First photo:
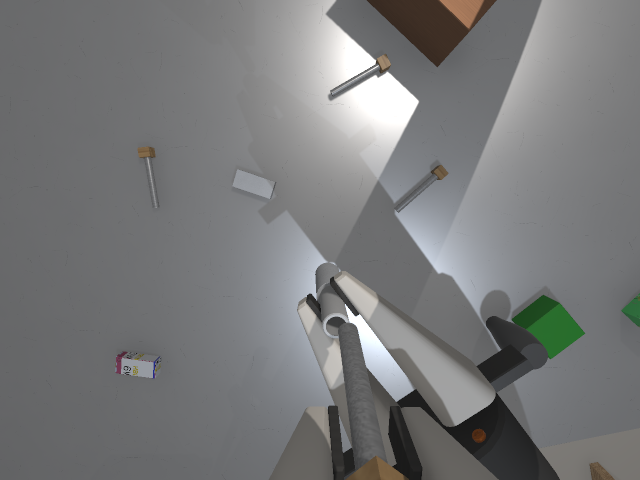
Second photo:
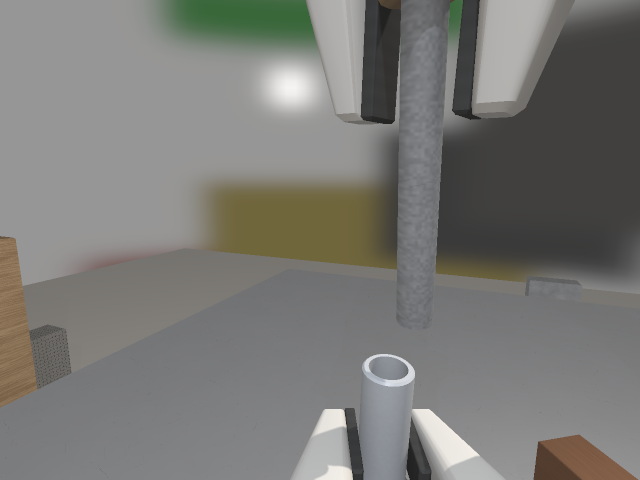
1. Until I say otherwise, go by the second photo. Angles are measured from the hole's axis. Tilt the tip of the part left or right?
Left
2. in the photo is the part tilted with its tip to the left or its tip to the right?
right
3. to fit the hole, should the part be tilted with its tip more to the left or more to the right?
left
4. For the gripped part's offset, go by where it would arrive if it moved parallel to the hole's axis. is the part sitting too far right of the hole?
yes
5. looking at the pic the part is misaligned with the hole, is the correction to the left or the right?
to the left
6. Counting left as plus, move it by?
4 mm
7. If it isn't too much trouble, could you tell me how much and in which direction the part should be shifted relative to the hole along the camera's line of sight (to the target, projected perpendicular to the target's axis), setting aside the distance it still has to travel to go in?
2 mm toward the camera
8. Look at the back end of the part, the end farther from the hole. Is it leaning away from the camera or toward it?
Toward it
